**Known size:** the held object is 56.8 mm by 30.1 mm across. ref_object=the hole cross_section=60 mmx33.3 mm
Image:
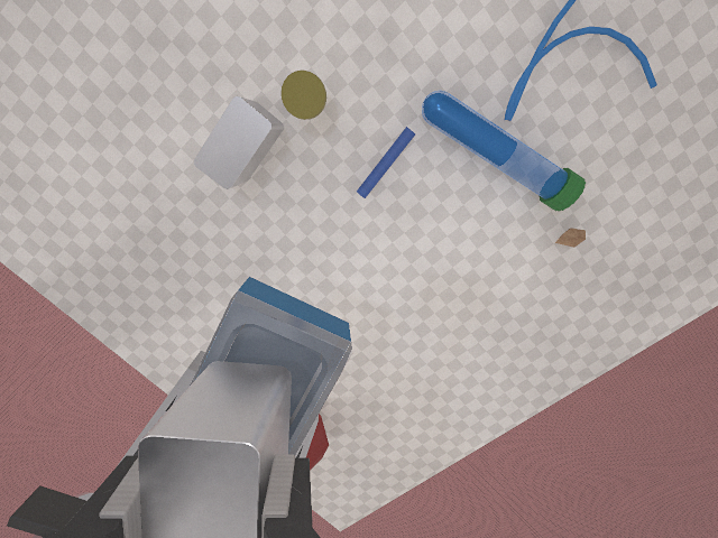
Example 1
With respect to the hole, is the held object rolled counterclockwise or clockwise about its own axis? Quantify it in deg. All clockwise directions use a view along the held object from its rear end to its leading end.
Counterclockwise, 23 degrees

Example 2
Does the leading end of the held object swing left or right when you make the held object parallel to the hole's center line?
Left

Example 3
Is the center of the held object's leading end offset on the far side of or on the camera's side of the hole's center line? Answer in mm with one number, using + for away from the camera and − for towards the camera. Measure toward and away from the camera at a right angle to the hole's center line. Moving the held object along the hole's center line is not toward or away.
7.8

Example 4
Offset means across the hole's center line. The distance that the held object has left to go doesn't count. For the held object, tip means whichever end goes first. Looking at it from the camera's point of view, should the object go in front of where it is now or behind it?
front

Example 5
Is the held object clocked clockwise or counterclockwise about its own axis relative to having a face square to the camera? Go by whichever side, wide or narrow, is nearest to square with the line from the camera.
Counterclockwise

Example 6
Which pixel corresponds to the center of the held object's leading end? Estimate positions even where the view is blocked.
(248, 434)

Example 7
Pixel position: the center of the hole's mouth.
(250, 410)

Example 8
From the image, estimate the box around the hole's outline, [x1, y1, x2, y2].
[176, 323, 327, 486]

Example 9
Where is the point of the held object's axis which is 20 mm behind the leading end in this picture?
(228, 475)

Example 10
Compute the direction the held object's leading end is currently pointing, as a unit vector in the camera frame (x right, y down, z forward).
[0.01, -0.20, 0.98]

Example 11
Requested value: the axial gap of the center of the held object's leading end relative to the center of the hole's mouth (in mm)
3.0 mm

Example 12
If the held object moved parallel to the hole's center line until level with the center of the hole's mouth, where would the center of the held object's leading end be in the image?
(249, 429)

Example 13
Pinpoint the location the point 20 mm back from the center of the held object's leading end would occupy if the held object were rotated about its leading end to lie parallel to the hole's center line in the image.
(234, 477)
